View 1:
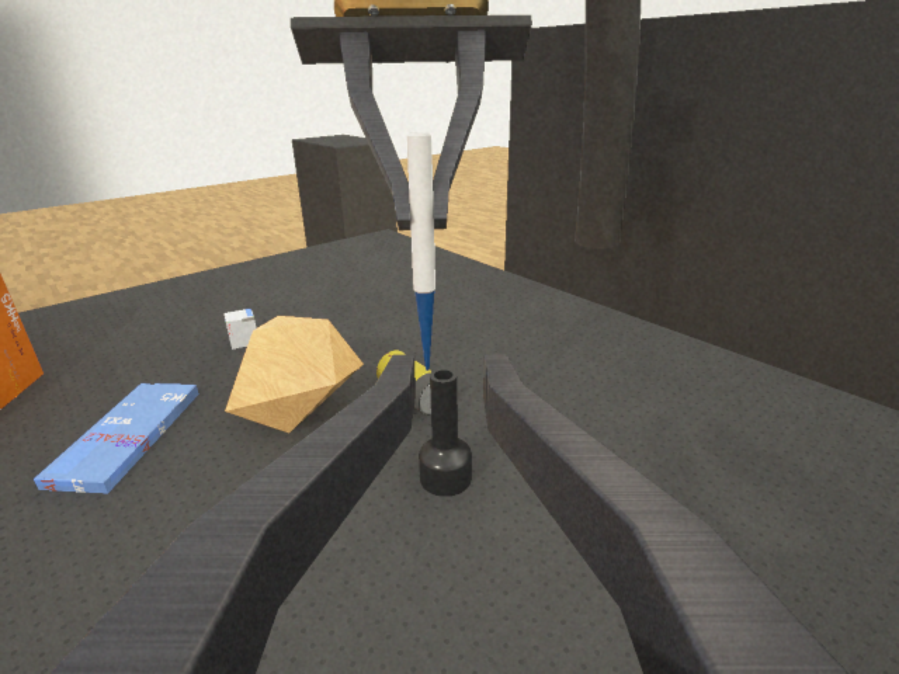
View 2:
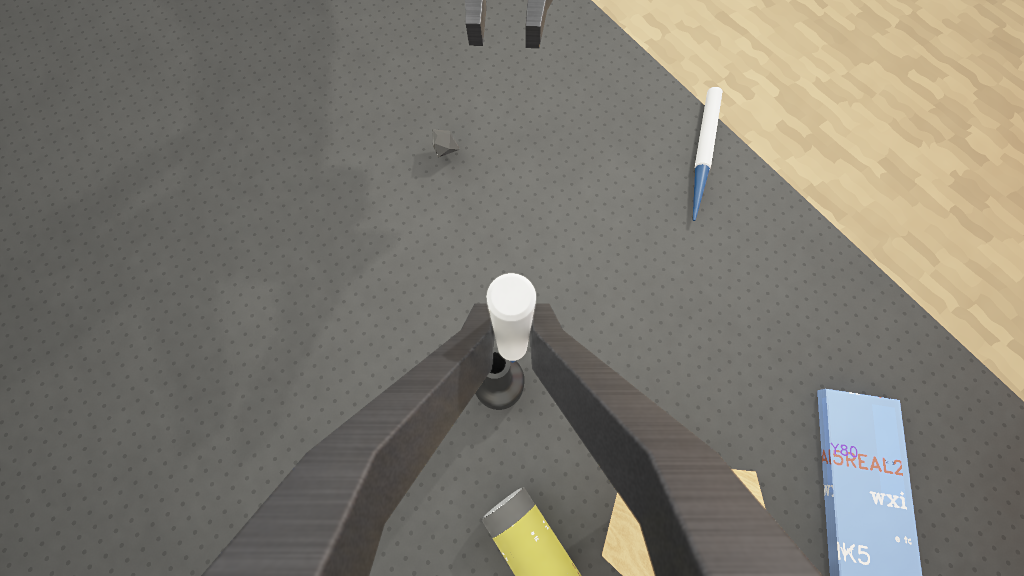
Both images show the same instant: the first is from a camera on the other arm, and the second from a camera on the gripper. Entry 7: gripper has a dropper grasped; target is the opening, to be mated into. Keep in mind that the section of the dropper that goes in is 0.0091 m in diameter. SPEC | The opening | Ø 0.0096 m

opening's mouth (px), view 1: (443, 374)
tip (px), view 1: (427, 369)
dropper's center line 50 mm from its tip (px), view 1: (423, 270)
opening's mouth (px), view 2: (494, 362)
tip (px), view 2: (512, 360)
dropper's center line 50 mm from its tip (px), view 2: (512, 341)
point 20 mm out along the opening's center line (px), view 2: (493, 353)
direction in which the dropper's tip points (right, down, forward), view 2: [0.00, 0.27, 0.96]
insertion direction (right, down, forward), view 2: [0.00, 0.34, 0.94]
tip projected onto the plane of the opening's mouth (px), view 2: (512, 362)
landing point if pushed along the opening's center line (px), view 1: (427, 376)
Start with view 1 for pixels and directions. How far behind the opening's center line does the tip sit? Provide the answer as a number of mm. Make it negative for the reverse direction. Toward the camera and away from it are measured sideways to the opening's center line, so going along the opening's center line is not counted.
-0.6
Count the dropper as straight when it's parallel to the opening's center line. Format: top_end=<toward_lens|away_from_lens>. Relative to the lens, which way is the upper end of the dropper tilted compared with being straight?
top_end=away_from_lens
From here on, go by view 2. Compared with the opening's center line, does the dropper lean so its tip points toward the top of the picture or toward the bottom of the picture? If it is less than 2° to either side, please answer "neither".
up
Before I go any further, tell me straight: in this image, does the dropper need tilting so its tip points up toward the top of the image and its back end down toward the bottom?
No
